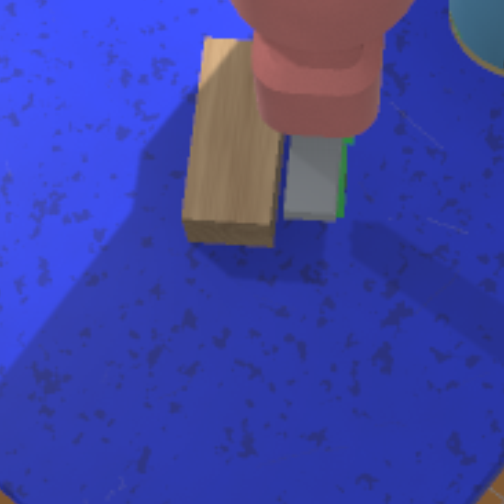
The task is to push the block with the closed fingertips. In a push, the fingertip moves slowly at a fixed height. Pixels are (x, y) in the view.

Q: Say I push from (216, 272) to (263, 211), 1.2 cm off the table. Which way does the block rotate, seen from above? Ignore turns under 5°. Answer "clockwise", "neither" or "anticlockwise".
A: anticlockwise
